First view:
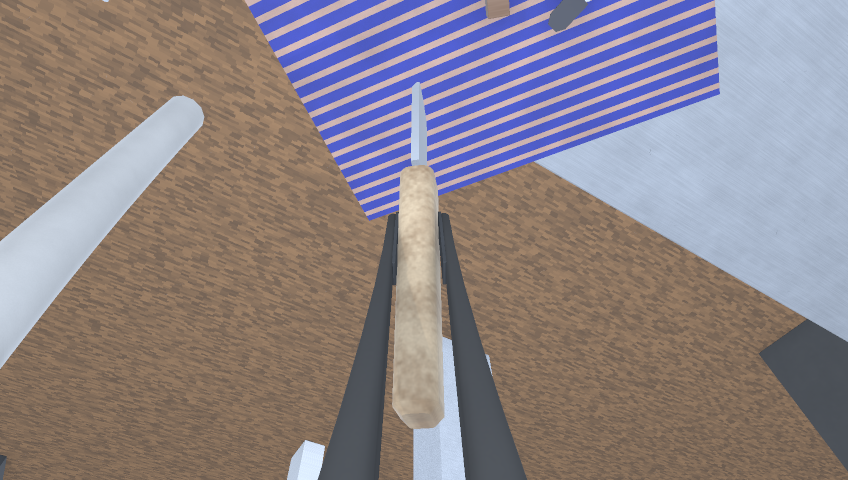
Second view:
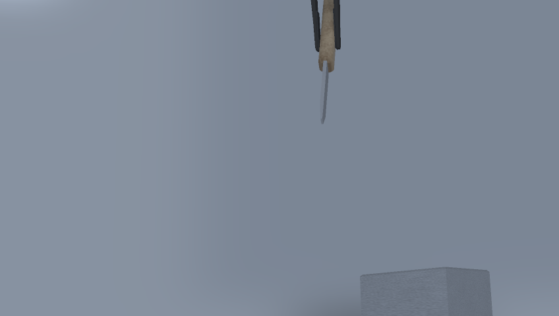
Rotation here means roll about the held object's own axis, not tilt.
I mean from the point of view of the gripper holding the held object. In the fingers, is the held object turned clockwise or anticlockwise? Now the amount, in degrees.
anticlockwise, 9°
